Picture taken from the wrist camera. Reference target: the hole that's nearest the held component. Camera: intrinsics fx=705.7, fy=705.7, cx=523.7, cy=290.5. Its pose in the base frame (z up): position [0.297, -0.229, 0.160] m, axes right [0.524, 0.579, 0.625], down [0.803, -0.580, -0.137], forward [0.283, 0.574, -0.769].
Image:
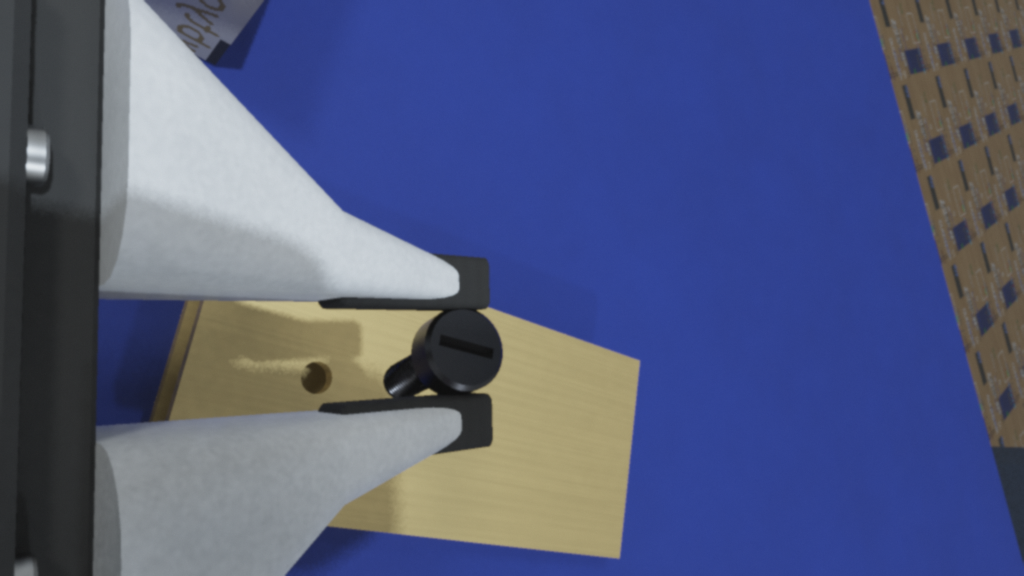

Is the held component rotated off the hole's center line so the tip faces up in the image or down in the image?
down

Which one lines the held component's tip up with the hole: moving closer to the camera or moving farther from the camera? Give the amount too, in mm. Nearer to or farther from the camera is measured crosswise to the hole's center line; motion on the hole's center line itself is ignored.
farther, 3.9 mm

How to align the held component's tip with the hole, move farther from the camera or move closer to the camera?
farther

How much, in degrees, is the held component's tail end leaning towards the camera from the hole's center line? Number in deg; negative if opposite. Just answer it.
7.3

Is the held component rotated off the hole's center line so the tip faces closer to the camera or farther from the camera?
farther

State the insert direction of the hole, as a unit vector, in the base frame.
[0.00, 0.00, -1.00]

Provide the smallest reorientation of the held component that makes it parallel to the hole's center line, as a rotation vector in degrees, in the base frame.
[-1, 12, 0]

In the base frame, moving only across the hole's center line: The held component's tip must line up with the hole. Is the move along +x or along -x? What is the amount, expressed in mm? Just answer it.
+x, 0.6 mm

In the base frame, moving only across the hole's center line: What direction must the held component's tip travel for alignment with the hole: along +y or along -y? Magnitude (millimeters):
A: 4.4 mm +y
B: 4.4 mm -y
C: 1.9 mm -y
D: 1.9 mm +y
A

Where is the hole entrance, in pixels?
(316, 377)

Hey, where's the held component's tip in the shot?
(400, 381)

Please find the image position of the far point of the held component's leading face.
(417, 379)

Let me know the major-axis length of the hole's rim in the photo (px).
33 px

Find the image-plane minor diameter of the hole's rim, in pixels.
31 px

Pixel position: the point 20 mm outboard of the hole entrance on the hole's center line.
(359, 373)

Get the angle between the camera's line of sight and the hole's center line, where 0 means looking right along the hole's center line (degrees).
22.6°

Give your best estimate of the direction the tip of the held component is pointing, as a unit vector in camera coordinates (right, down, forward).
[-0.50, 0.29, 0.82]

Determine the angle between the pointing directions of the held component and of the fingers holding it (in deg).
80.1°

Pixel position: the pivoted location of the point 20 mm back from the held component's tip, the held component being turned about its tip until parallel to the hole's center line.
(471, 376)

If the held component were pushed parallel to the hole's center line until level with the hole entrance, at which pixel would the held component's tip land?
(299, 389)
